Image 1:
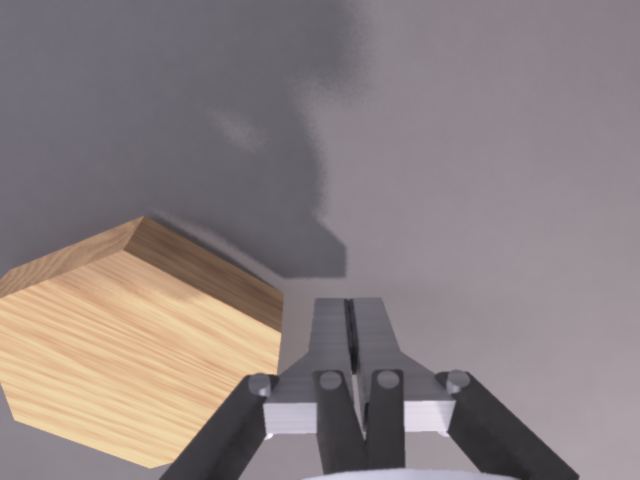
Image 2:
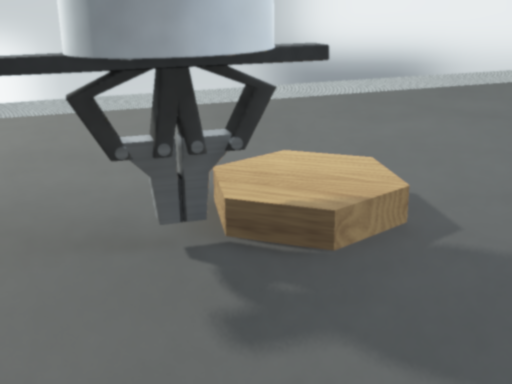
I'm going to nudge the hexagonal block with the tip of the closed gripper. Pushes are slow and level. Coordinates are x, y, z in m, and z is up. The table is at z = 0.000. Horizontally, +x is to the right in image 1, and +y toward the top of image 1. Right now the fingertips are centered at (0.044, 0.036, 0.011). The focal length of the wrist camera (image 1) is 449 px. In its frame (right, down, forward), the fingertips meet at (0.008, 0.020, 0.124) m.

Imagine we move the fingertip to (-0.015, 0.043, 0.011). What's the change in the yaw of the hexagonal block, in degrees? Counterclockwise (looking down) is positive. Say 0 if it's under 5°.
34

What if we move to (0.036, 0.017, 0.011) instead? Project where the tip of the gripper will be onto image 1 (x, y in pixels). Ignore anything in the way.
(320, 362)

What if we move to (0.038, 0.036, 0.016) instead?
(328, 326)

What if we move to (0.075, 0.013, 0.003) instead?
(439, 350)
